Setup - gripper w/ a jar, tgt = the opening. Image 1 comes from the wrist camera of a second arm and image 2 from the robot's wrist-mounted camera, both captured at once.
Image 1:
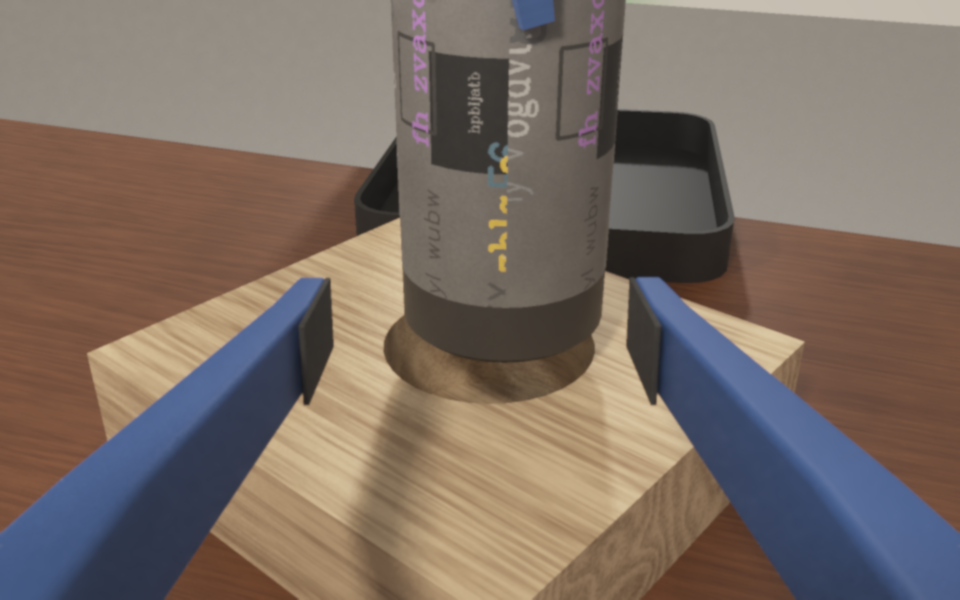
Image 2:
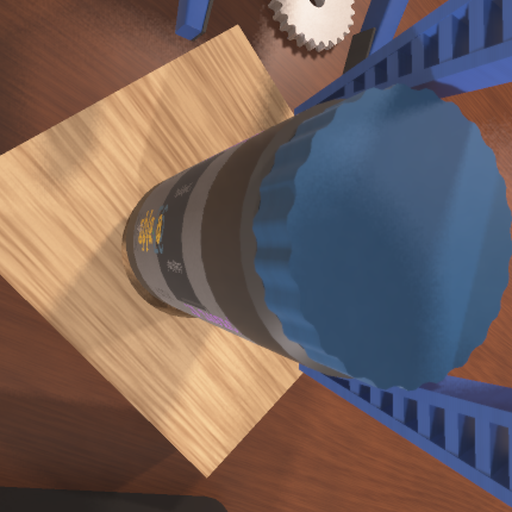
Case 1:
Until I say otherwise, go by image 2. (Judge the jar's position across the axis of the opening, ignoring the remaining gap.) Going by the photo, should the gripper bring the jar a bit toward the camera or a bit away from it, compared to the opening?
A bit away from the camera, 3.3 mm.

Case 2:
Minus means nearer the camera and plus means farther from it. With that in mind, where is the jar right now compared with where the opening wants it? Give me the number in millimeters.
-3.3 mm

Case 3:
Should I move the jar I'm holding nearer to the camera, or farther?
I should move it farther.

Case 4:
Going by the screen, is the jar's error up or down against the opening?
The error is up on the screen.
